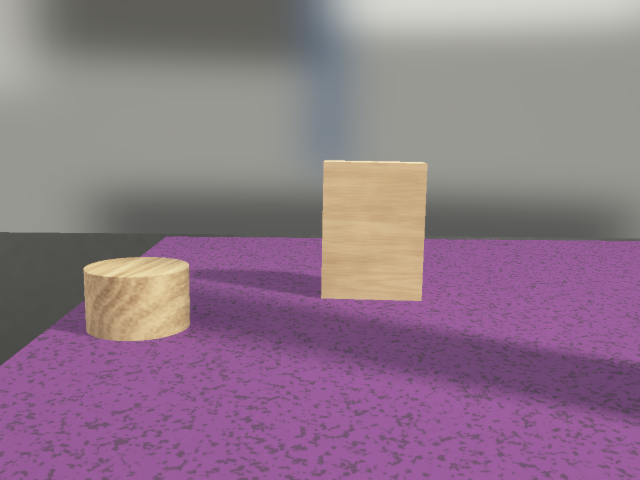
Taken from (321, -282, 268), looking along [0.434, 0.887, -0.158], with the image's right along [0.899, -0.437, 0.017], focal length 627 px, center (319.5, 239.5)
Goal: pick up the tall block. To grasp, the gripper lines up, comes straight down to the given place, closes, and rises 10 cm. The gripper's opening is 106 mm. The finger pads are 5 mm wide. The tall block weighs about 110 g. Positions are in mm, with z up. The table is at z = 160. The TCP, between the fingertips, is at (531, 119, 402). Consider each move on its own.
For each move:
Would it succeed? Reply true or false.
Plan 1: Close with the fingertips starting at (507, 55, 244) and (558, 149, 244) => true
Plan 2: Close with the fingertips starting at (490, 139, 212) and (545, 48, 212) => false
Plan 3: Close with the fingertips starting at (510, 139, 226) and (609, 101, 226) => false
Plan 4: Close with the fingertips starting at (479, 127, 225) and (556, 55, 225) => false
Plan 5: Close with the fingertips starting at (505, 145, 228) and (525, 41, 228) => false
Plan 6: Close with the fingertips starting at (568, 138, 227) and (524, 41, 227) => true
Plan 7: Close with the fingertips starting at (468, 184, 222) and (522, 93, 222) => false
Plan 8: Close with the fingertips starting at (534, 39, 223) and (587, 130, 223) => true
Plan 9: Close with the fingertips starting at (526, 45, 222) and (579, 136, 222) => true
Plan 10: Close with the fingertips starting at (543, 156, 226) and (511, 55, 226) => true
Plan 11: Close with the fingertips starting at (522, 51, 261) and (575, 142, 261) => false
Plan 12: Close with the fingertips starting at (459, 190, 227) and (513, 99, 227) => false
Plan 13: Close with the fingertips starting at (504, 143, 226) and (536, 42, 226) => false
